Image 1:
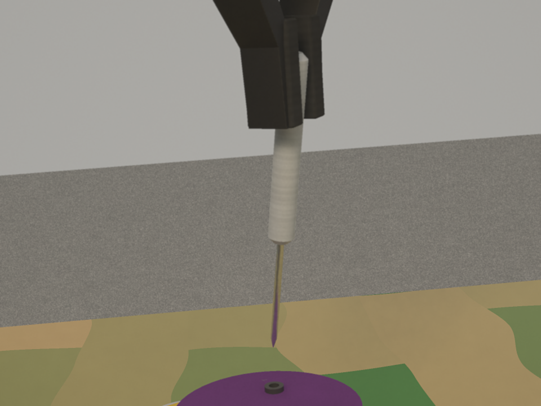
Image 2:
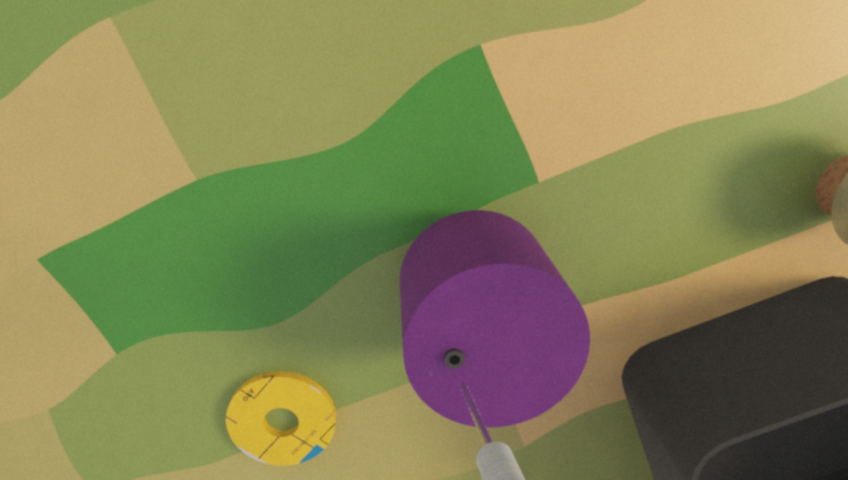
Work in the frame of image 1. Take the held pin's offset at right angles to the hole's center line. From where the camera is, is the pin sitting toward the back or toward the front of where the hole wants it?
front

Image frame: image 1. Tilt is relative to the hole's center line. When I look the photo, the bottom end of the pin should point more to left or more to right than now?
right

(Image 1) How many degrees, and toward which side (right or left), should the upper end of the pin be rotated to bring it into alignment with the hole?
7.1° to the left

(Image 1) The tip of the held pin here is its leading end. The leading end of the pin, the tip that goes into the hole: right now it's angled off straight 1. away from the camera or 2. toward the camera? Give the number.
1

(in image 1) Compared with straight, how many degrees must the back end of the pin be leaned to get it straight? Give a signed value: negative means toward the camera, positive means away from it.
+6.3°
